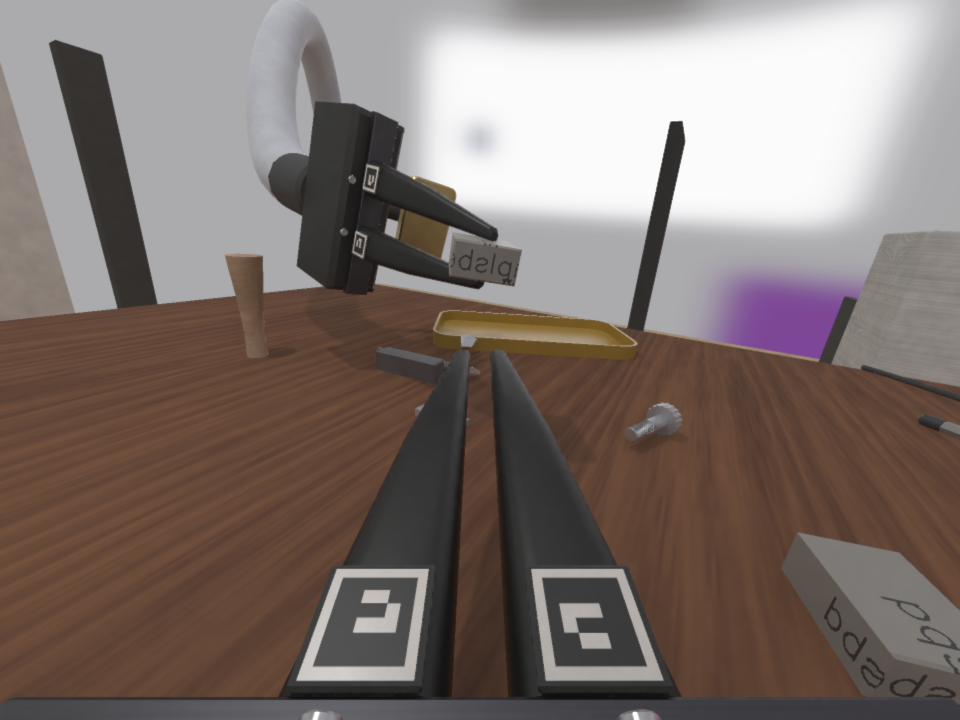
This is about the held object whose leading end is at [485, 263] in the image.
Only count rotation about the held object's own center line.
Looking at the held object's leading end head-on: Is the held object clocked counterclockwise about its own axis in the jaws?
Yes
